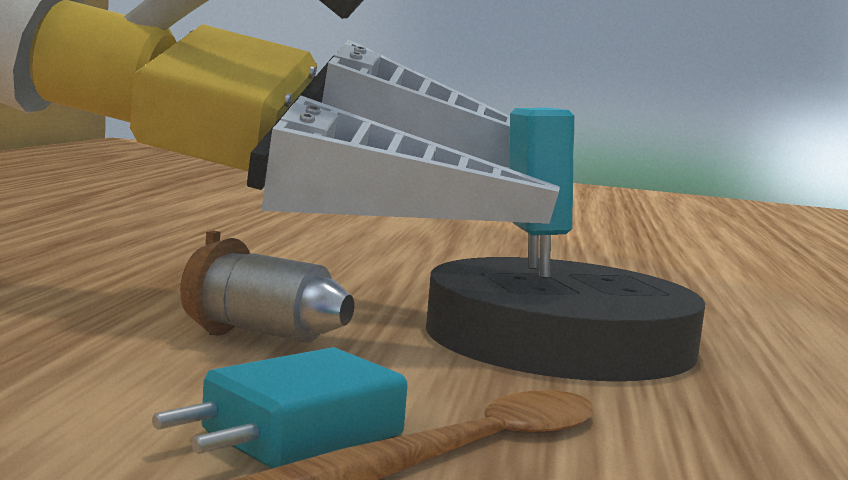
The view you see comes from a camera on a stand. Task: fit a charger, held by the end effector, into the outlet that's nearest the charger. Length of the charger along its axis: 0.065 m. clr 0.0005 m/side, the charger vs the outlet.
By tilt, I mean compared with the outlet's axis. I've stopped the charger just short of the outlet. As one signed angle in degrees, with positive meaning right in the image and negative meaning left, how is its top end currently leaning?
-5.1°

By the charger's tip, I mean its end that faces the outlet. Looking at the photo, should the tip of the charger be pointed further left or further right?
It should be pointed further left.

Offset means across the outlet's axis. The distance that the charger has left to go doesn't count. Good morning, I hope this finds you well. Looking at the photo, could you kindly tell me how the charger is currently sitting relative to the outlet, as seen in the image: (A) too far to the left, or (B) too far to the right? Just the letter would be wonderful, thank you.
B
